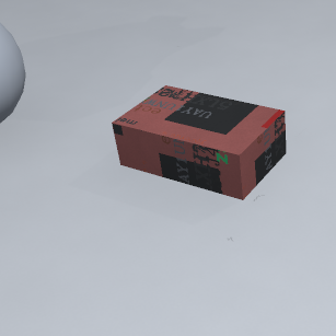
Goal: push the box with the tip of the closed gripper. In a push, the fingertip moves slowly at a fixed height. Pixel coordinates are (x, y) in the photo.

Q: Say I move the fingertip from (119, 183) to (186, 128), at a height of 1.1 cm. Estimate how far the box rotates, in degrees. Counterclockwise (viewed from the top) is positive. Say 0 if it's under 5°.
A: -38
